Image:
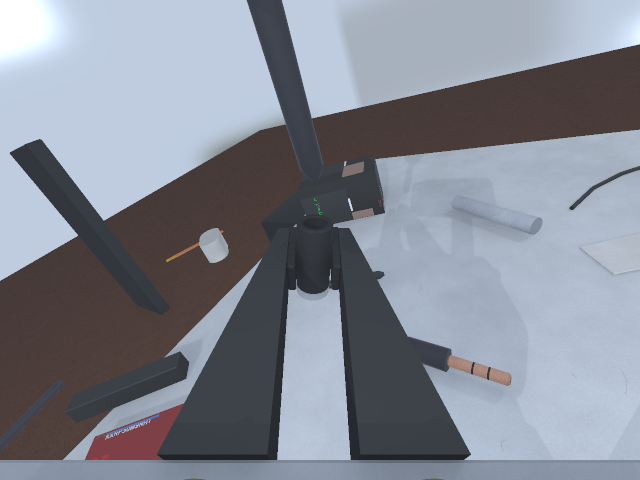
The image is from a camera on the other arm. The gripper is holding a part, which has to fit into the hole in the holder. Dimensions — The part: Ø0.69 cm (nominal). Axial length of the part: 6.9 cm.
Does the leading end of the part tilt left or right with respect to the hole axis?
right
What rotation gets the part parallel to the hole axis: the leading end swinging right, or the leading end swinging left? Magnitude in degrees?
15° left
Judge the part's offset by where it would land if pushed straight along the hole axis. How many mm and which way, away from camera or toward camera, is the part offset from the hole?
8.5 mm away from the camera.
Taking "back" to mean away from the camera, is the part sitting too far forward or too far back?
too far back
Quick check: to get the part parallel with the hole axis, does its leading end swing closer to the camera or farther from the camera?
closer
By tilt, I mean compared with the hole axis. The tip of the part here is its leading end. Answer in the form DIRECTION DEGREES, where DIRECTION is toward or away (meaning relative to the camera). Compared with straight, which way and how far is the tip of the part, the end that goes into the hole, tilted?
away 12
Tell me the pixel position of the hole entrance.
(315, 222)
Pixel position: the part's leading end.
(315, 178)
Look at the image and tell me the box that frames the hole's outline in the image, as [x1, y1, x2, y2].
[302, 216, 327, 228]
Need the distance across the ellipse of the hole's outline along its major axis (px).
24
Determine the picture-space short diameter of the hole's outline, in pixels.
12
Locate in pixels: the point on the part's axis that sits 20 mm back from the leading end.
(296, 113)
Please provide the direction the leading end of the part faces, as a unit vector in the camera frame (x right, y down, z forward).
[0.24, 0.70, 0.68]
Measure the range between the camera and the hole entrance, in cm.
9.1 cm
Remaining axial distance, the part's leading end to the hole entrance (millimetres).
10.3 mm
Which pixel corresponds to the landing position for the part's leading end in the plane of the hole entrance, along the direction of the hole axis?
(314, 208)
